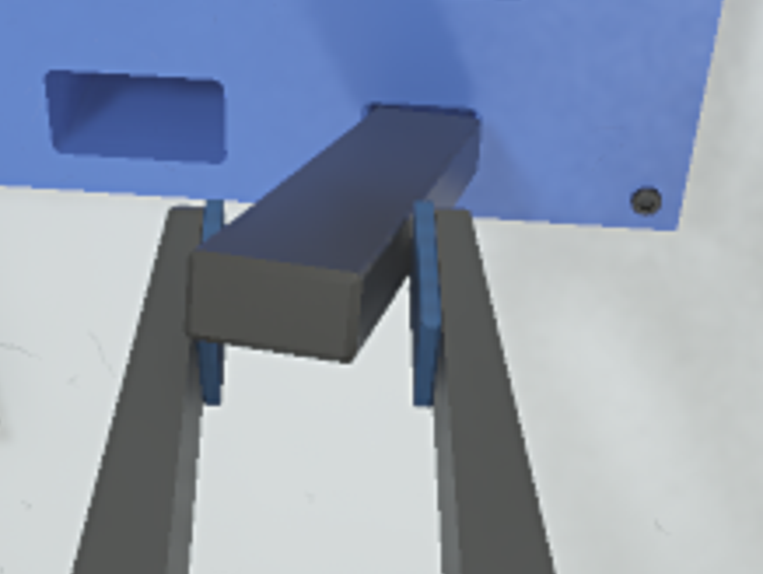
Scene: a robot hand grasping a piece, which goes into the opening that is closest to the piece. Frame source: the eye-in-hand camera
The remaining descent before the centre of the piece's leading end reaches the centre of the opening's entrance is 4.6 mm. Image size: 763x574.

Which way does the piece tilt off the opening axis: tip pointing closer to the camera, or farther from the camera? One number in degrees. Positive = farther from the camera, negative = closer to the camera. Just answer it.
20
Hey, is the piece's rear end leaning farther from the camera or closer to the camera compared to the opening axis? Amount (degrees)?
Closer, 20°
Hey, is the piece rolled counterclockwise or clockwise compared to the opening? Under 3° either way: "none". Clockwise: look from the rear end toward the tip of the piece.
none
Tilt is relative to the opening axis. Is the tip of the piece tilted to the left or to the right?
The tip is tilted to the right.
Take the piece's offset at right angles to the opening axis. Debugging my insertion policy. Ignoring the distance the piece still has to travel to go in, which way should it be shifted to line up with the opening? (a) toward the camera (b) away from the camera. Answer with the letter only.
b
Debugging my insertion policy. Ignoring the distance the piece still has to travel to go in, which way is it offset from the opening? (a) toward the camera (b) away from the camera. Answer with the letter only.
a
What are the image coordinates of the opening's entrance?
(420, 135)
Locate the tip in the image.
(426, 140)
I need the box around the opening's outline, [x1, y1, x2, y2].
[365, 106, 476, 163]
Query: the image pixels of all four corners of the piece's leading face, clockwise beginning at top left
(381, 112), (476, 123), (472, 168), (377, 156)
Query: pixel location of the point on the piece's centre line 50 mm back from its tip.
(350, 221)
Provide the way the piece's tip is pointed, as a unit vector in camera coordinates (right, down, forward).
[0.25, -0.23, 0.94]
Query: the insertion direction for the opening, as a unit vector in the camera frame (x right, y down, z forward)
[0.10, -0.56, 0.82]
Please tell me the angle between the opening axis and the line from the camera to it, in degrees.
31°
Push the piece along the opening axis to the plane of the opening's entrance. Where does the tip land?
(427, 124)
